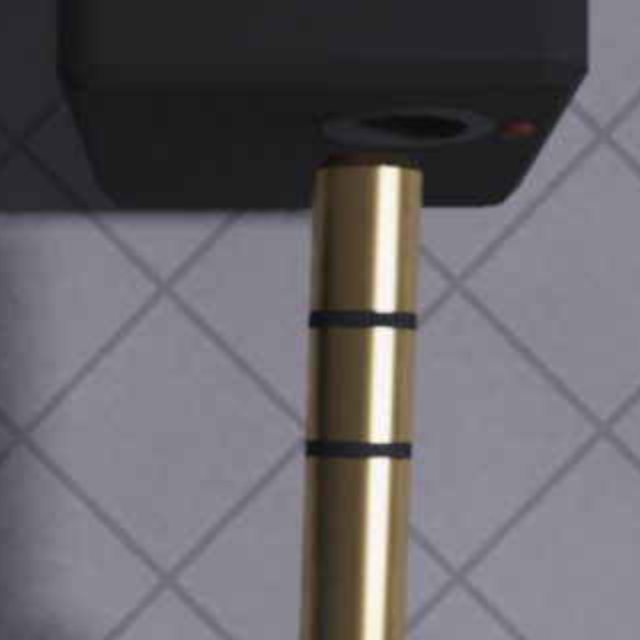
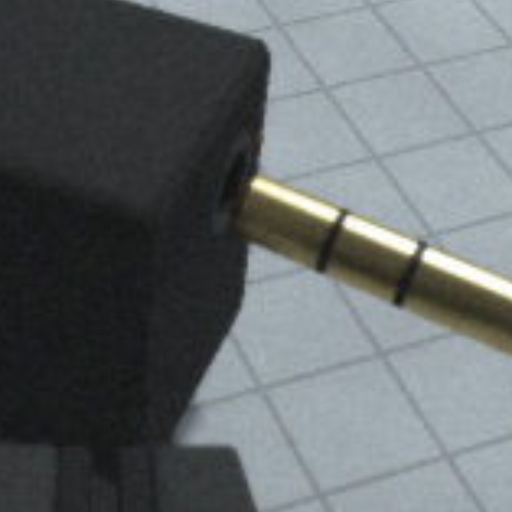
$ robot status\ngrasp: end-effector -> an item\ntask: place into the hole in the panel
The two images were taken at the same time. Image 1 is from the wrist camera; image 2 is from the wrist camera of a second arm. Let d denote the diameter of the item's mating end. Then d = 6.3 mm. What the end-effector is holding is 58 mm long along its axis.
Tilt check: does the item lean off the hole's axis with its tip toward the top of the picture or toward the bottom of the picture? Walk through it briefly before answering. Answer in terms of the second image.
Tip at x=239, y=201
20 mm back along its center line: x=442, y=288
If it were straight, that would be at x=448, y=270
The difference has a component of 18.8 px toward the bottom of the picture
At about 11.2 px/mm, that's 18.8 / 11.2 = 1.7 mm
Its rear end leans asin(1.7 / 20) = 5° that way, so its tip points toward the top of the picture
So: up
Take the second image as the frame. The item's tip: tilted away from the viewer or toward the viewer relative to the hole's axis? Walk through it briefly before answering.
If it were straight, the item would be seen about 77° from end-on
It's seen about 80° from end-on
Its rear end leans 80 - 77 = 3° away from the viewer, so its tip points toward the viewer
So: toward
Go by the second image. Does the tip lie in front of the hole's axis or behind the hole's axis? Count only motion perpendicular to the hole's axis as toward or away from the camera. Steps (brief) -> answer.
The second image: tip at x=239, y=201, hole at x=231, y=183
The first image: tip at x=368, y=156, hole at x=408, y=128
Let g be the gap along the axis, d the offset away from the second image's camera, and s the offset downward in the second image
s ≈ 1.4 mm
In the second image it looks 1.2 mm out along the axis: 0.97 g + 0.23 d = 1.2
In the first image it looks -2.3 mm across the axis (right is positive): 0.66 d - 0.75 s = -2.3
Solving: g = 1.7 mm, d = -1.9 mm
So: in front
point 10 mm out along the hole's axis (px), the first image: x=407, y=300
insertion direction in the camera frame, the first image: [0.00, -1.00, -0.04]
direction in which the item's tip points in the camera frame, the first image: [0.02, -0.99, -0.14]
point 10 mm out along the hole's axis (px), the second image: x=332, y=216
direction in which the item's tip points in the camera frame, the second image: [-0.89, -0.39, 0.26]
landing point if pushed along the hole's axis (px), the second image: x=222, y=195
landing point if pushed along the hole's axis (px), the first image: x=368, y=126
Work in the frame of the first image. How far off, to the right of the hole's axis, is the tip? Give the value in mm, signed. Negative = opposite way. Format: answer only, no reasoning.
-2.3
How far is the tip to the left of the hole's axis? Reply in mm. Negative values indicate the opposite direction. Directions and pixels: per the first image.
2.3
